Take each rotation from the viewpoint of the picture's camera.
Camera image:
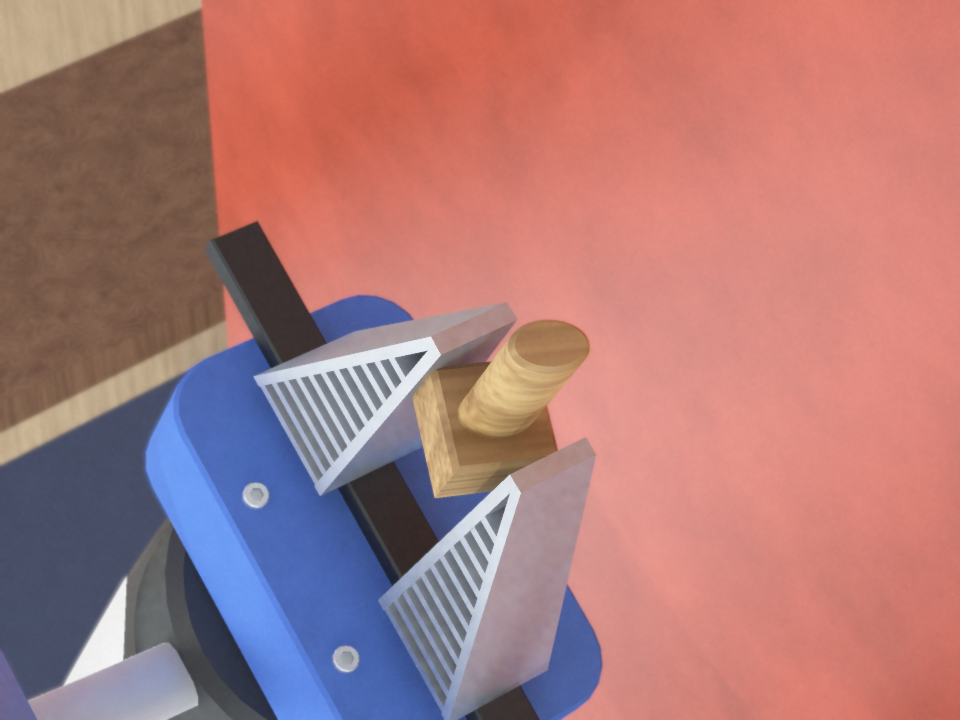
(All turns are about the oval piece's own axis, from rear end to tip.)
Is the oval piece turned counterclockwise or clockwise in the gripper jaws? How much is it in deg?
18 degrees clockwise
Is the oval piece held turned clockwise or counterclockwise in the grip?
Clockwise
